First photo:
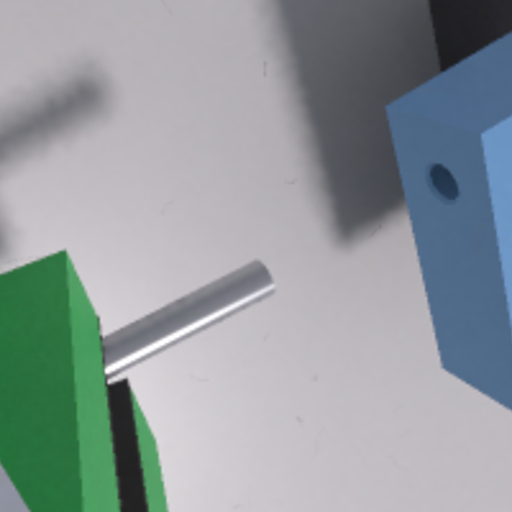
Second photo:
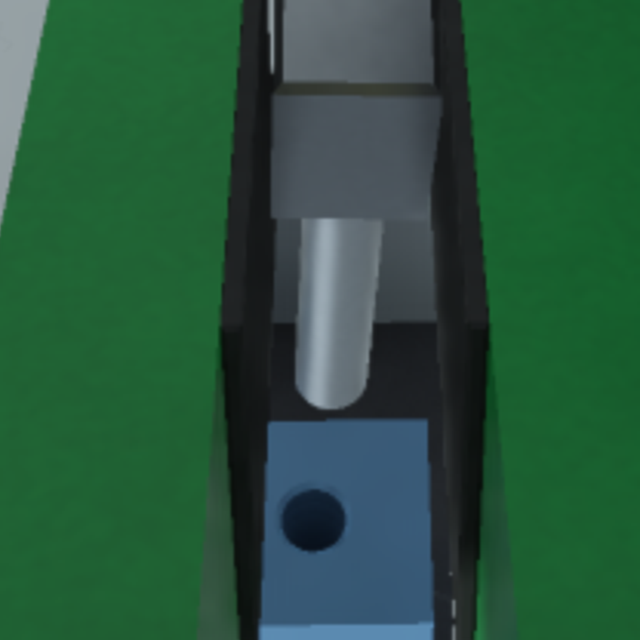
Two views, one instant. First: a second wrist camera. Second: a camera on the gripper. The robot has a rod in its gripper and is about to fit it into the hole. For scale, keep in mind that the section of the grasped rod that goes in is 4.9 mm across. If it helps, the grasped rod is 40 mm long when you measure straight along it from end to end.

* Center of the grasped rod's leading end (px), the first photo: [264, 277]
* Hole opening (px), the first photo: [441, 183]
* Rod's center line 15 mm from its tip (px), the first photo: [157, 331]
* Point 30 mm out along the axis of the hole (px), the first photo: [245, 302]
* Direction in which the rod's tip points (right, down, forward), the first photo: [0.89, -0.45, 0.07]
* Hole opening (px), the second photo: [313, 518]
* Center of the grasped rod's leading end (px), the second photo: [330, 376]
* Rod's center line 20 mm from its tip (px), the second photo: [342, 220]
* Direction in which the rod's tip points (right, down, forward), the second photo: [-0.06, 0.61, 0.79]
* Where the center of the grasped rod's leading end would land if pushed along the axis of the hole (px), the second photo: [335, 518]
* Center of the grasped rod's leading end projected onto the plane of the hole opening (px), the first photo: [439, 171]
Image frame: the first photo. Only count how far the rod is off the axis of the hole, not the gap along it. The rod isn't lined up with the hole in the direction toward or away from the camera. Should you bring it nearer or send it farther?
Farther
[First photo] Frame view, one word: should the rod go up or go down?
down
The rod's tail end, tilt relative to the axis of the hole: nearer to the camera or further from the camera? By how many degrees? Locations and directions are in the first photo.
0.7 deg further
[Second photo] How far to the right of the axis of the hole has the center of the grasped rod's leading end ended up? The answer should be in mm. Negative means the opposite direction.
1.8
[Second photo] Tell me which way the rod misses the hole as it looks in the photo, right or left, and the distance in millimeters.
Right, 1.8 millimeters
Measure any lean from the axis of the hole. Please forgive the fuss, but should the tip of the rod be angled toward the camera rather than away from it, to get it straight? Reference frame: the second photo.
No
